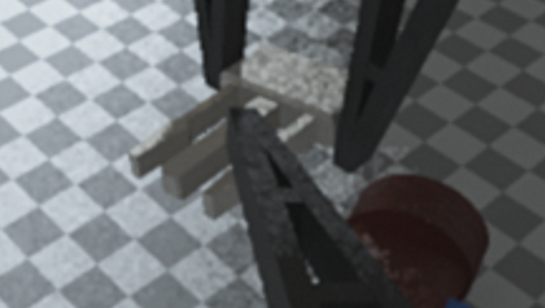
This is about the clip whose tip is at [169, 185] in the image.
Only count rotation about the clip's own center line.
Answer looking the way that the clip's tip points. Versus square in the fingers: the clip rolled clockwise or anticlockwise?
clockwise
